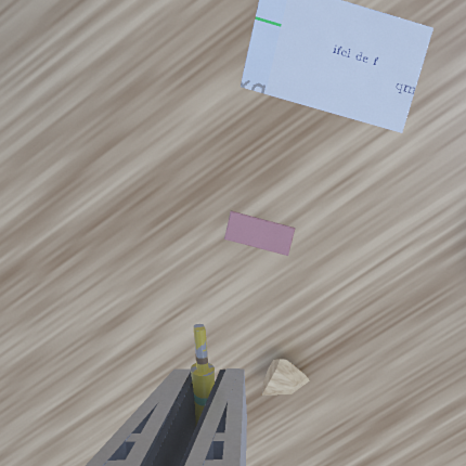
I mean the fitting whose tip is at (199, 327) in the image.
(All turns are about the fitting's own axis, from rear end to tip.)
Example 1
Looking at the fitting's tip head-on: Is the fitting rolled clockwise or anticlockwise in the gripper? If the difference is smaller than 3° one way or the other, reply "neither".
Anticlockwise
